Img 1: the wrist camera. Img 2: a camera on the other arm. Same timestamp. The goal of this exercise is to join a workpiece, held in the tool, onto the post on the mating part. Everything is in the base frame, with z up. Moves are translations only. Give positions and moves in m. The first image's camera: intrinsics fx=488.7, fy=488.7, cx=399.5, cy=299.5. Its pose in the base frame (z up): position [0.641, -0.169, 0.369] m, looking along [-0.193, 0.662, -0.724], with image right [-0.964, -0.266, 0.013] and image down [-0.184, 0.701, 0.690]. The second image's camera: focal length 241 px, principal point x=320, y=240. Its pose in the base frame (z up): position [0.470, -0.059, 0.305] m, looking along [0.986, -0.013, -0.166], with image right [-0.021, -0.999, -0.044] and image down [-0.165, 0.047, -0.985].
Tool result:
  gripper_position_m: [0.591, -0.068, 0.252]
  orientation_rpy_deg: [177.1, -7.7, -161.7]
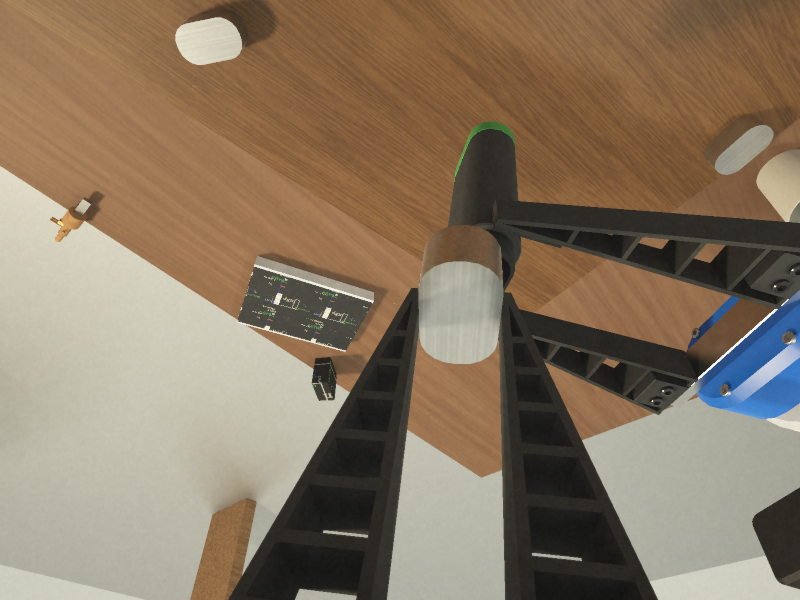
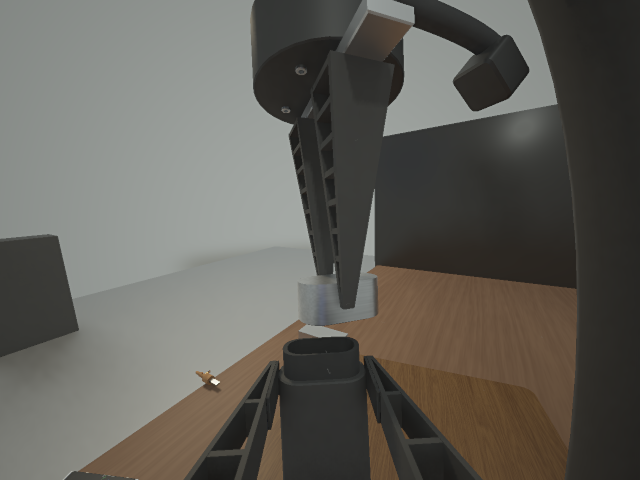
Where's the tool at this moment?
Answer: [0.591, -0.068, 0.252]
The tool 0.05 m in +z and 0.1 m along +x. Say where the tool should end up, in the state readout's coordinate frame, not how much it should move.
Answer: [0.691, -0.068, 0.302]
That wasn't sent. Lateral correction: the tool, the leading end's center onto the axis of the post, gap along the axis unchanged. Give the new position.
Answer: [0.581, -0.058, 0.254]
